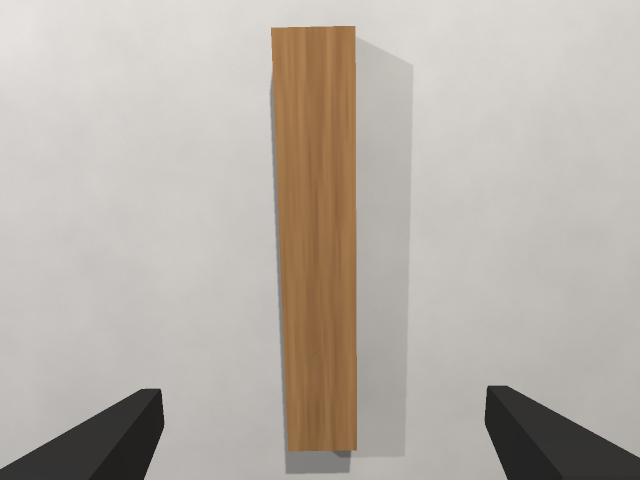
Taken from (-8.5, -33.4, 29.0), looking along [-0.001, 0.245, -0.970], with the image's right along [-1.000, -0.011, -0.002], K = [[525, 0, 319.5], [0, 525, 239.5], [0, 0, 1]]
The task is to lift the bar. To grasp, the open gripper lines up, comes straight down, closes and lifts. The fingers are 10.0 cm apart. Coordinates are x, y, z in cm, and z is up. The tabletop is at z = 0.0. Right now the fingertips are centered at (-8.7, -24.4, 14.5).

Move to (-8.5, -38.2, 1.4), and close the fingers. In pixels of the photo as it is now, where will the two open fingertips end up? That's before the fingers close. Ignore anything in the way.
(219, 5) and (425, 2)

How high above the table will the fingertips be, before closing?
1.4 cm

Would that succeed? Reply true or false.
false
